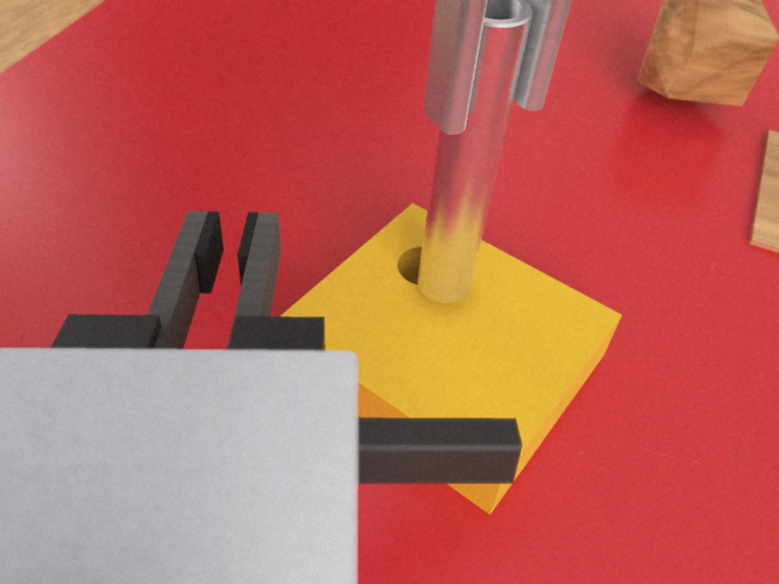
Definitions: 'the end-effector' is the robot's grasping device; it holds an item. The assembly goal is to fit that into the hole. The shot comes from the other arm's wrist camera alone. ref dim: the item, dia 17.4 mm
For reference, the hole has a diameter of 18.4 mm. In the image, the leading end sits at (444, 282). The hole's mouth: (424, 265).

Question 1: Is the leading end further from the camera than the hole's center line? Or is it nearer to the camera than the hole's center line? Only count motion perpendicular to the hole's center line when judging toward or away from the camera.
Nearer
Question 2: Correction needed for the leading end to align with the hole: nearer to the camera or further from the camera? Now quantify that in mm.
10 mm further
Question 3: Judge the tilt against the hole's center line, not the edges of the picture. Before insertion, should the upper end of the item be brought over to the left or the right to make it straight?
left
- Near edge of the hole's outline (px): (421, 285)
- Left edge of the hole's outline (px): (397, 262)
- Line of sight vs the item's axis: 43°
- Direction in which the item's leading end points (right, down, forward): [-0.06, 0.66, 0.75]
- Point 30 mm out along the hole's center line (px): (430, 198)
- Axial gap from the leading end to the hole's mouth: 4 mm
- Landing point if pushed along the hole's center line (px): (443, 290)
